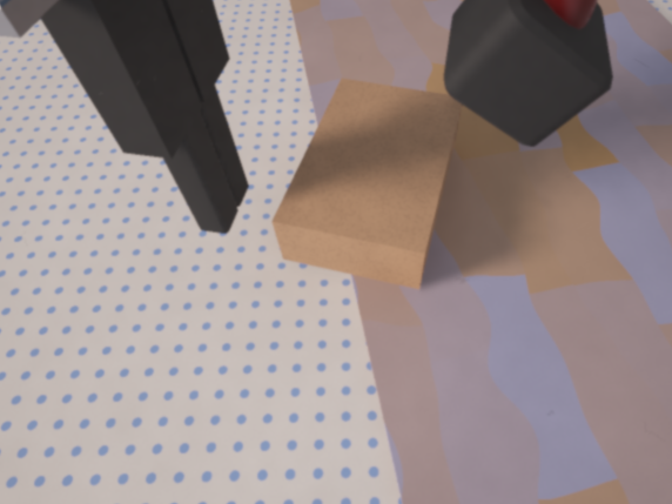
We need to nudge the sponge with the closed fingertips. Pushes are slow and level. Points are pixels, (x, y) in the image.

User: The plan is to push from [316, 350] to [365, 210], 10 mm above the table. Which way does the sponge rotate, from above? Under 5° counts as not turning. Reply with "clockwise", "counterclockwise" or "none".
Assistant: none
